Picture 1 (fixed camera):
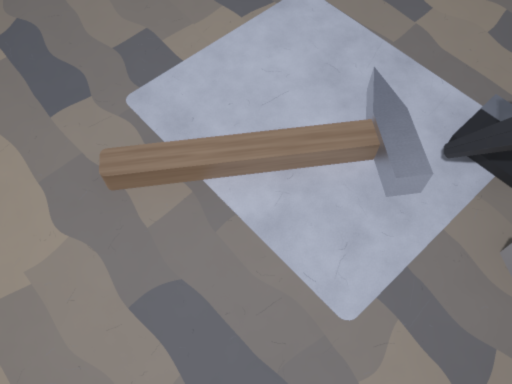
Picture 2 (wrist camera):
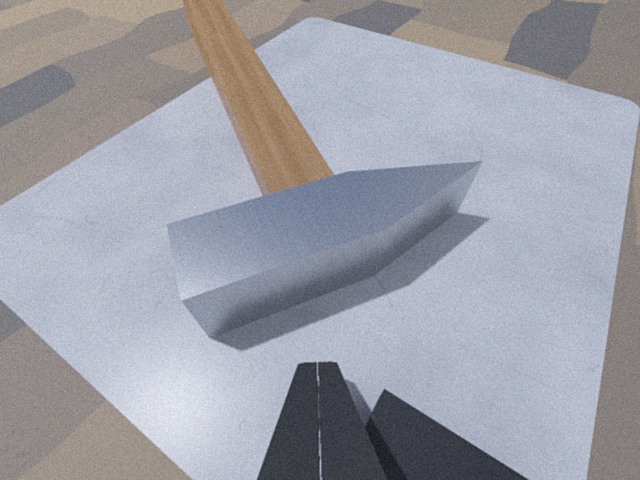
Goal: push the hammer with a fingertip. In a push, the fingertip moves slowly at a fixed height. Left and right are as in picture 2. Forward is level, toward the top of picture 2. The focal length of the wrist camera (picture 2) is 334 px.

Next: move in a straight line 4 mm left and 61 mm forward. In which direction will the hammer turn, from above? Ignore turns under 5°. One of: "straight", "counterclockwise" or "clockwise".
straight
